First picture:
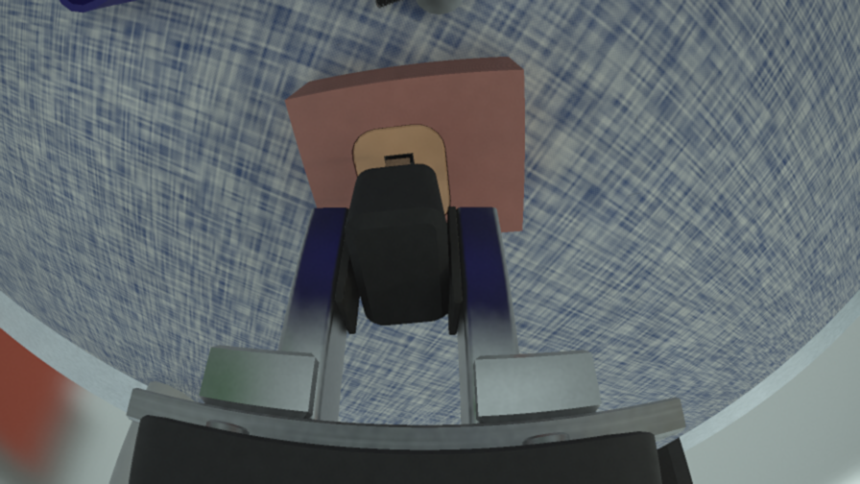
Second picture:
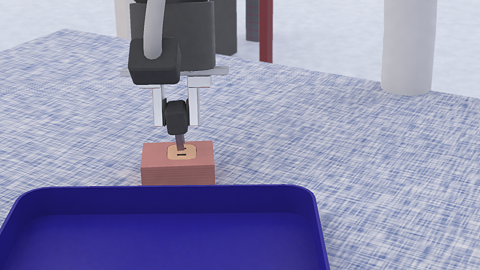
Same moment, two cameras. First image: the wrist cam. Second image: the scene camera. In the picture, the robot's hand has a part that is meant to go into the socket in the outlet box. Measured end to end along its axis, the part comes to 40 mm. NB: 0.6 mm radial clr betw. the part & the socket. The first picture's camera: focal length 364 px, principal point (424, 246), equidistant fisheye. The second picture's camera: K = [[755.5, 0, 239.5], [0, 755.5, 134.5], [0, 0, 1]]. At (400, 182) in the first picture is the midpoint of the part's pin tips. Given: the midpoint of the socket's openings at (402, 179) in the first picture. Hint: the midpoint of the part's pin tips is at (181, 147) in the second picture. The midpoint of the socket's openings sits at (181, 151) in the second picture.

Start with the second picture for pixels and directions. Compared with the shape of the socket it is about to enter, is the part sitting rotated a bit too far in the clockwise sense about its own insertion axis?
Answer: Yes
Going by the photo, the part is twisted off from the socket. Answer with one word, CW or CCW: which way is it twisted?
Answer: CW
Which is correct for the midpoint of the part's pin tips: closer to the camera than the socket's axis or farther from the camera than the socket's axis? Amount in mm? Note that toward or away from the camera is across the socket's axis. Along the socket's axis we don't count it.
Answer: 2 mm closer
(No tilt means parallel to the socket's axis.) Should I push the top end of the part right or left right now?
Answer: Right
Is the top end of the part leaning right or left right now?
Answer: Left
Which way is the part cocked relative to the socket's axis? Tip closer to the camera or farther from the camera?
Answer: Farther
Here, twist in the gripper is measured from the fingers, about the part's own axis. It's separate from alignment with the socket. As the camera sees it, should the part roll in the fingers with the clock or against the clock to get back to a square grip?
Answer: with the clock
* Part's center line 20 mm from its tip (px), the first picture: (400, 221)
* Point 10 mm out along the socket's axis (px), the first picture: (399, 197)
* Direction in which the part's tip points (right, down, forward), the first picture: [-0.06, -0.58, 0.81]
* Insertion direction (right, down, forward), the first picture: [0.03, -0.62, 0.78]
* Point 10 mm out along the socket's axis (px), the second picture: (181, 141)
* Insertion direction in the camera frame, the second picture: [0.01, 0.91, 0.40]
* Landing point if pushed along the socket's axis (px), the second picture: (181, 152)
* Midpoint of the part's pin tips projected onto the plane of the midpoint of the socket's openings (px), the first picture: (401, 173)
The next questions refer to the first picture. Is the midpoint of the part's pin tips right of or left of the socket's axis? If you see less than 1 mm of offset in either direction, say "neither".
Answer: neither
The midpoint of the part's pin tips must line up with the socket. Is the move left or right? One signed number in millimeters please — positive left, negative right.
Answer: 0
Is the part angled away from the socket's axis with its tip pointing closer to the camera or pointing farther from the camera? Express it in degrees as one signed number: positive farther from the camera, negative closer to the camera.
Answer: 4
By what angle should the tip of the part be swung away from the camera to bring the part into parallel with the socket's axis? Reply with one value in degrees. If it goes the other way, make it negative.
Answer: -4
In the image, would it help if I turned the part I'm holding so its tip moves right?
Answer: Yes
